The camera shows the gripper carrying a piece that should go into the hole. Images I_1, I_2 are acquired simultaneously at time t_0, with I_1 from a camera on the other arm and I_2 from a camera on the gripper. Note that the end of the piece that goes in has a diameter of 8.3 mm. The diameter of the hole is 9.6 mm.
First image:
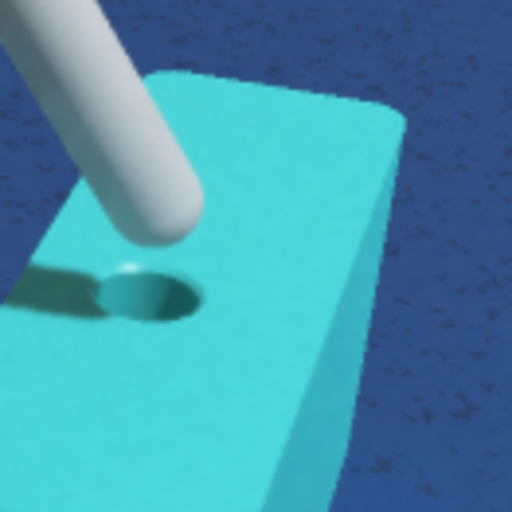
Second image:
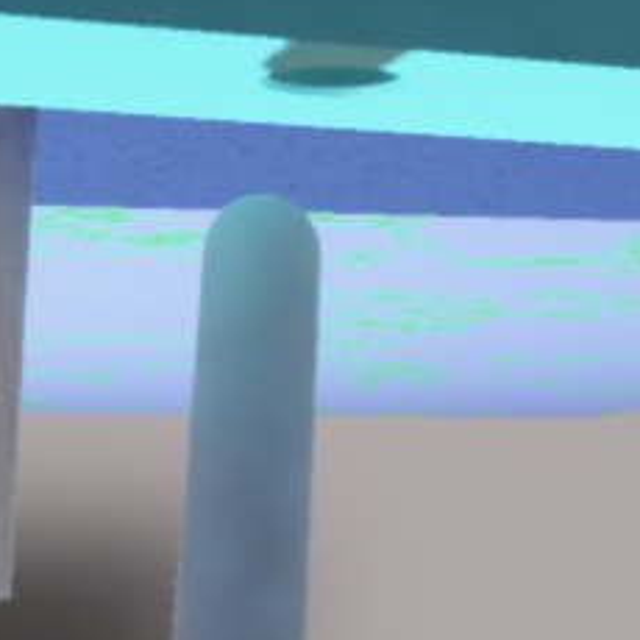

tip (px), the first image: [175, 236]
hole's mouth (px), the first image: [146, 292]
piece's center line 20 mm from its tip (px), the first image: [71, 61]
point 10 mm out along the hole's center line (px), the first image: [157, 196]
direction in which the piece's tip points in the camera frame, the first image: [0.54, 0.71, 0.46]
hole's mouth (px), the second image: [334, 82]
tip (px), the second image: [264, 209]
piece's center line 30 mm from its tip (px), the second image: [242, 575]
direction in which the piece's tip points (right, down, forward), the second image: [0.02, -0.87, 0.49]
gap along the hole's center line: 8.7 mm
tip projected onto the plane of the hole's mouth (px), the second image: [264, 84]
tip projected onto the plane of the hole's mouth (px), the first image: [164, 320]
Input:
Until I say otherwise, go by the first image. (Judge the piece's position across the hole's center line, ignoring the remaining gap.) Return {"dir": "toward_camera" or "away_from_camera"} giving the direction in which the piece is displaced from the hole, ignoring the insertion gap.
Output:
{"dir": "toward_camera"}
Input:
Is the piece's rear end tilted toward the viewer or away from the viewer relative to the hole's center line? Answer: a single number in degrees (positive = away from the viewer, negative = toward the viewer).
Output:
-9
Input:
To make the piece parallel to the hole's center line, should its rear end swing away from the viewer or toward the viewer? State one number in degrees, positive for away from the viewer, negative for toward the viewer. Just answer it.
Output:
9
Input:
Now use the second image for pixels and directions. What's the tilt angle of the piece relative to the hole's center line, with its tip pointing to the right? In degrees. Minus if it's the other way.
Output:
2
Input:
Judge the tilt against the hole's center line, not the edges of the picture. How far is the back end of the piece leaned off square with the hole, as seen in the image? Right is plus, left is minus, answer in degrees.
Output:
-2°
